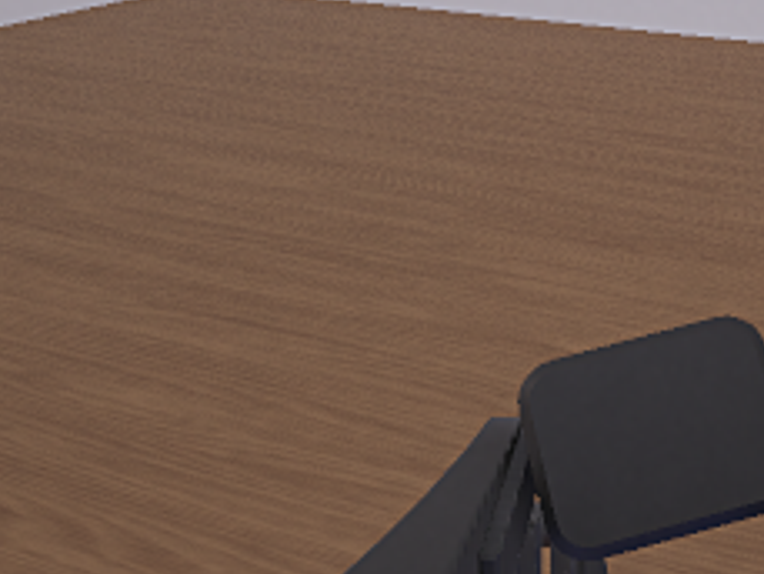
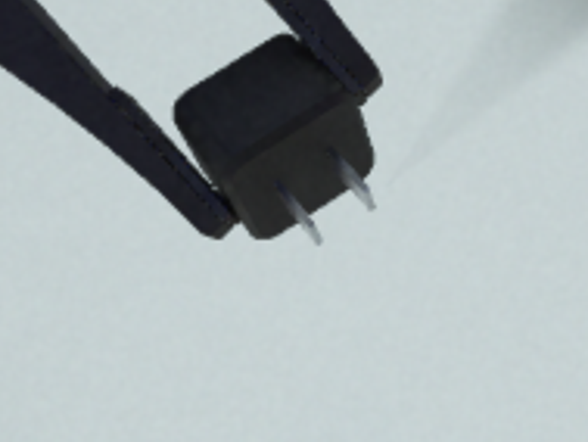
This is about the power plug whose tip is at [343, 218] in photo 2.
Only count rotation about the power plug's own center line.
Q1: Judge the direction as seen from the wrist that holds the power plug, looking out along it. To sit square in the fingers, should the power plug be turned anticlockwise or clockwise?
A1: Clockwise

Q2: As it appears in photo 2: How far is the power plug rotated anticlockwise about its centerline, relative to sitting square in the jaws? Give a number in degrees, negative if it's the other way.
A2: -15

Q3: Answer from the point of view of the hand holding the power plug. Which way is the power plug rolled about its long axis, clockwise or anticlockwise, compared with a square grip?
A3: Anticlockwise

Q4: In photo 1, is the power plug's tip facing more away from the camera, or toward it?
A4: Away

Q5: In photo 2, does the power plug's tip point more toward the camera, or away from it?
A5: Toward
